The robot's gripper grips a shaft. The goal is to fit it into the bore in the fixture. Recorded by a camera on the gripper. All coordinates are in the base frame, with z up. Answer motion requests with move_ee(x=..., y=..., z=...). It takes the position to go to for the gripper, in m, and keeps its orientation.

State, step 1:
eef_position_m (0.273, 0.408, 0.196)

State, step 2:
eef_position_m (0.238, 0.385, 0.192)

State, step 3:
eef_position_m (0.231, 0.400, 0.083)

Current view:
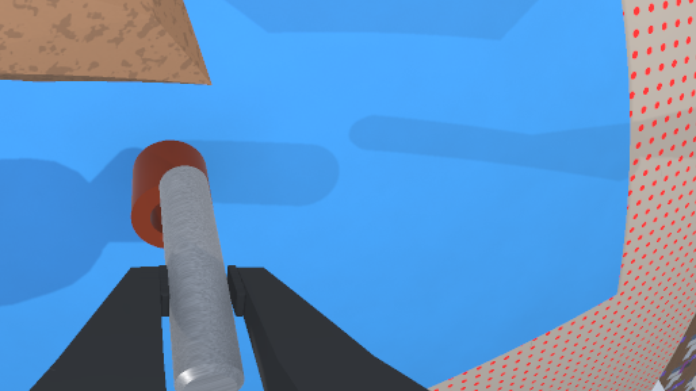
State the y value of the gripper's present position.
0.400

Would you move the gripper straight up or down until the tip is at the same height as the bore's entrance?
move_ee(x=0.231, y=0.400, z=0.073)
